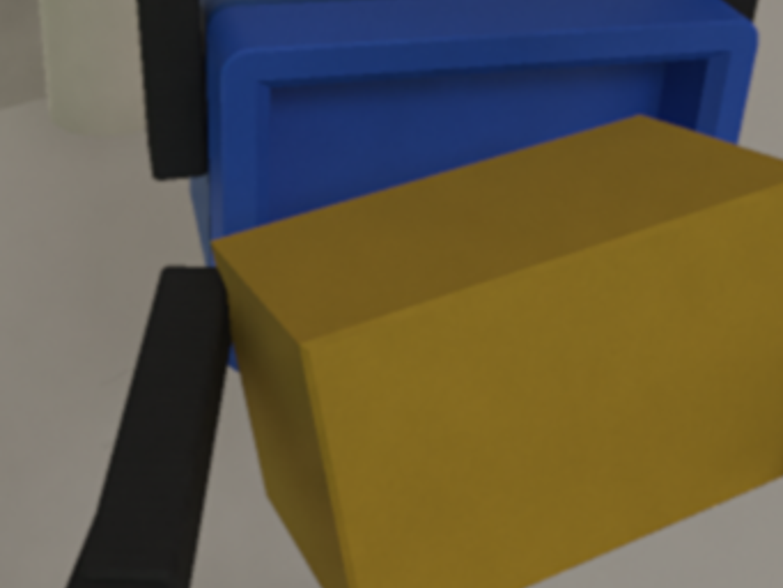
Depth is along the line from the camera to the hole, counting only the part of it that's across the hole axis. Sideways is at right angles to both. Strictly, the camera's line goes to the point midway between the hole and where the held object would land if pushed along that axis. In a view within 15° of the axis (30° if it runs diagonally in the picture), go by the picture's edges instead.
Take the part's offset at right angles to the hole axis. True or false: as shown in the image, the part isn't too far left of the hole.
False
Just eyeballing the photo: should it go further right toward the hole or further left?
It should go further right.
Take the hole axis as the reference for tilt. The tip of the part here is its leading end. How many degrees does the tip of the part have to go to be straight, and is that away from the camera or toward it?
10°, toward the camera
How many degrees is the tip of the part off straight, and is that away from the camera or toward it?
10°, away from the camera
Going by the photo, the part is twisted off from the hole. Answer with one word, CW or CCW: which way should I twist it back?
CW
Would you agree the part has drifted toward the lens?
Yes
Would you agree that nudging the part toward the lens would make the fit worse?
Yes
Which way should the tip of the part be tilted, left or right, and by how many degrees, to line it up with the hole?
Right, 14 degrees
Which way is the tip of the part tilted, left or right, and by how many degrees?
Left, 14 degrees
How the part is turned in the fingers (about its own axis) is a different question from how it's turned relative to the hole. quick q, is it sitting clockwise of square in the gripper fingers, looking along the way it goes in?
no
